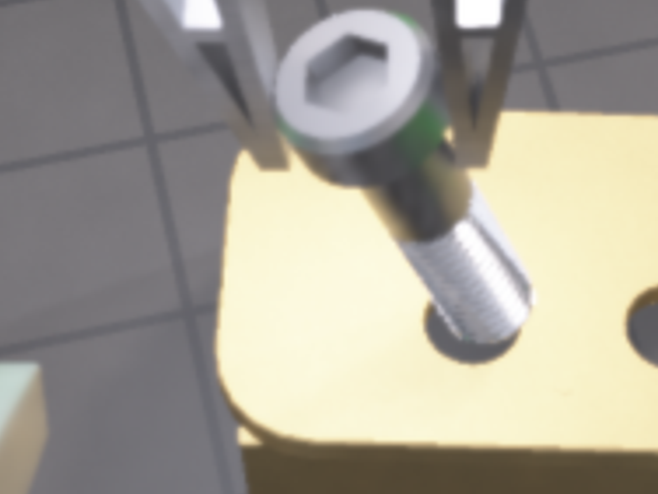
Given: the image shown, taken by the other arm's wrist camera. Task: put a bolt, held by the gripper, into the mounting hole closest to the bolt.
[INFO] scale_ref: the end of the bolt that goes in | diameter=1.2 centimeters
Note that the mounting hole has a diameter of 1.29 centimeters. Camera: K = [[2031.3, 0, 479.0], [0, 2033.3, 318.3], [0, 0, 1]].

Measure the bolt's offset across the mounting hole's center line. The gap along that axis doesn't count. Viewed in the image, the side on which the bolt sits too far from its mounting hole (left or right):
Right

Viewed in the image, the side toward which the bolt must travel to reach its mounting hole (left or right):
Left

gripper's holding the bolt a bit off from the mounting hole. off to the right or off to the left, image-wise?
to the right

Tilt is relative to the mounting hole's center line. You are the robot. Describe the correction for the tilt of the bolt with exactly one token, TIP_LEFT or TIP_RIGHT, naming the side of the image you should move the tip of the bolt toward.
TIP_LEFT

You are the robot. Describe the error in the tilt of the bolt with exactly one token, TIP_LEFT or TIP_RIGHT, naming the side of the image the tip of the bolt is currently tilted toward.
TIP_RIGHT

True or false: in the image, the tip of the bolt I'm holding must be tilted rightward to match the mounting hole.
False
